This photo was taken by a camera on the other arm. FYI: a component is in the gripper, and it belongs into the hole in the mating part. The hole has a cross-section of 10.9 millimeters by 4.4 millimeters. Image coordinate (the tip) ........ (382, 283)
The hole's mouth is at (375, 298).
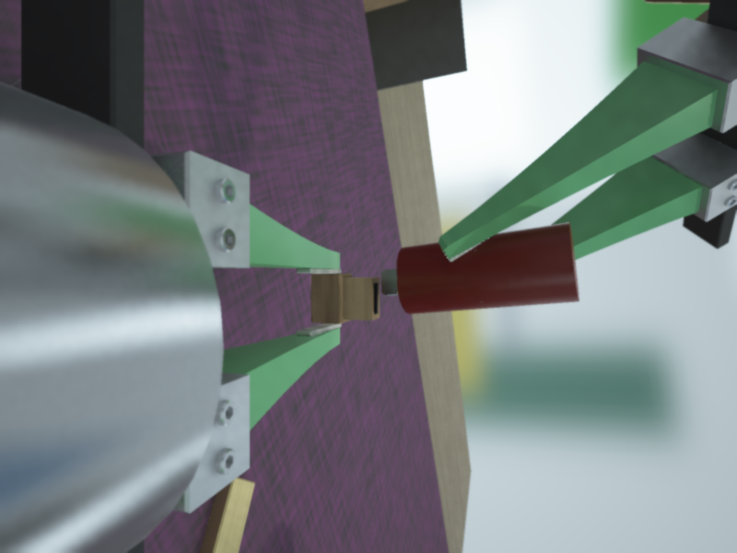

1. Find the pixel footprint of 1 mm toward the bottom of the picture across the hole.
2.7

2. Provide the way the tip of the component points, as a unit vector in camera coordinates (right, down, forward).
[-0.88, 0.11, 0.46]

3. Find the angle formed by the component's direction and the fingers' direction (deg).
33

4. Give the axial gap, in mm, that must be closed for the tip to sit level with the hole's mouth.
0.7 mm

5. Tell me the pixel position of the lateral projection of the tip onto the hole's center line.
(377, 298)

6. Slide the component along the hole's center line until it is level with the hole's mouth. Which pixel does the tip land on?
(380, 283)

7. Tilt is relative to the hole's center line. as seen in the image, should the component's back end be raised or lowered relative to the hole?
it should be lowered.

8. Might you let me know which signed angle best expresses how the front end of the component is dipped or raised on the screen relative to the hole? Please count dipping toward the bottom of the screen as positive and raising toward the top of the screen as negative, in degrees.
+6°

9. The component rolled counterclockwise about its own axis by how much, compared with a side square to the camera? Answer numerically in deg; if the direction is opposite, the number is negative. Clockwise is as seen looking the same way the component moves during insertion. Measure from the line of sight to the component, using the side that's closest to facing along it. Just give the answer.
-12

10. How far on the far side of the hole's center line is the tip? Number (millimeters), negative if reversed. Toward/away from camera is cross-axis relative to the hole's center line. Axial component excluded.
5.8

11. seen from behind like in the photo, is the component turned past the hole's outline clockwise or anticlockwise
clockwise

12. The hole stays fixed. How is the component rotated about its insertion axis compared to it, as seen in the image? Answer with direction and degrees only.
clockwise 12 degrees

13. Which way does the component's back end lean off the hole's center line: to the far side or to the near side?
near side

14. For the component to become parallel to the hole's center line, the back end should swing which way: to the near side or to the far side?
far side

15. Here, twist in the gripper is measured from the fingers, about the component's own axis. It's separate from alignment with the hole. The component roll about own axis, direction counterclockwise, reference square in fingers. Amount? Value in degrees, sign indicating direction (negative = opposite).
24
